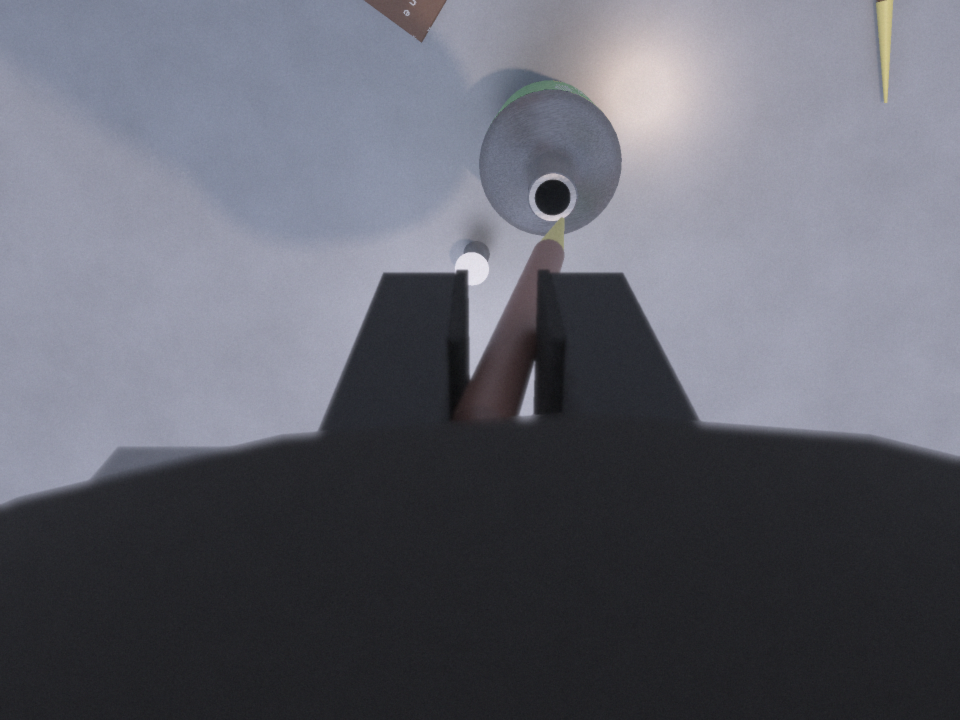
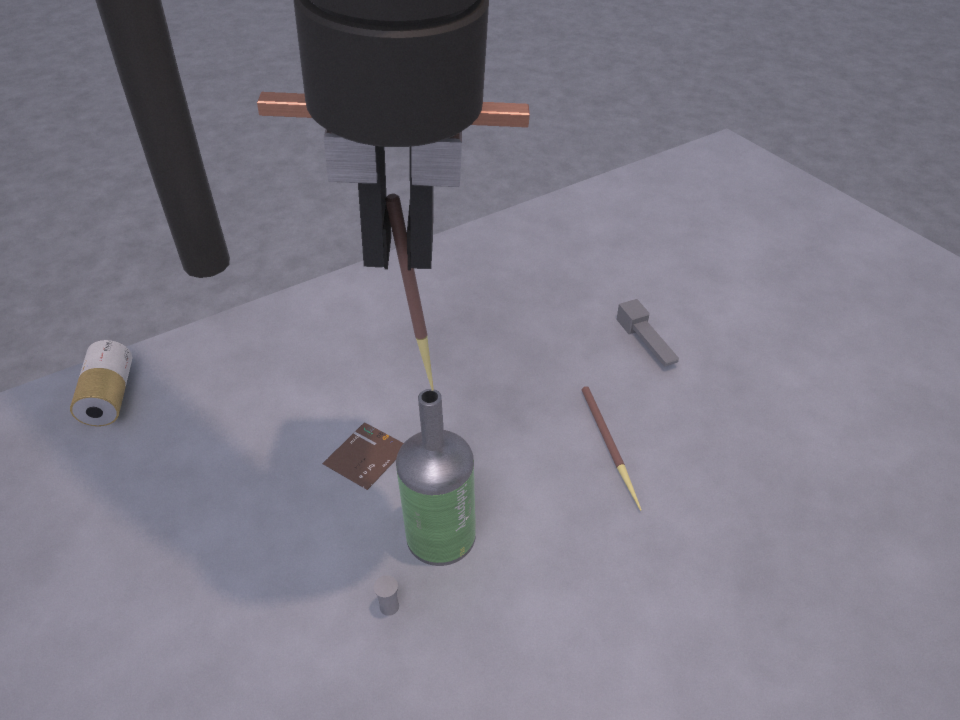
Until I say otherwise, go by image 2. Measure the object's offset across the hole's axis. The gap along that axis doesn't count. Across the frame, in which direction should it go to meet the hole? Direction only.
left

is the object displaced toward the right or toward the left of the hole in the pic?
toward the right

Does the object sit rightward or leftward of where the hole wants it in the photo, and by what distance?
Rightward, 1.9 mm

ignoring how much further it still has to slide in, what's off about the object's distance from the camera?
it's too close

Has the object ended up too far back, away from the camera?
No

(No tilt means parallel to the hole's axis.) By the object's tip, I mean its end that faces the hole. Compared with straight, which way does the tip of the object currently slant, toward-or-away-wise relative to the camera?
Toward the camera

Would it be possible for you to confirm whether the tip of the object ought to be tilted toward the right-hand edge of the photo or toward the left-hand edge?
It ought to be tilted toward the left-hand edge.

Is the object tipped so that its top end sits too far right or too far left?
left
